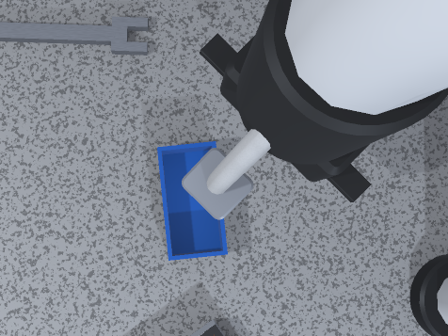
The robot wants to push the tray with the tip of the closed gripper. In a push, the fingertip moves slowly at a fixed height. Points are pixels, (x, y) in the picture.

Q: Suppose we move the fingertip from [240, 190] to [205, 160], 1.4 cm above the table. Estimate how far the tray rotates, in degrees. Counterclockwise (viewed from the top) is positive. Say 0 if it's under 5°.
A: 17
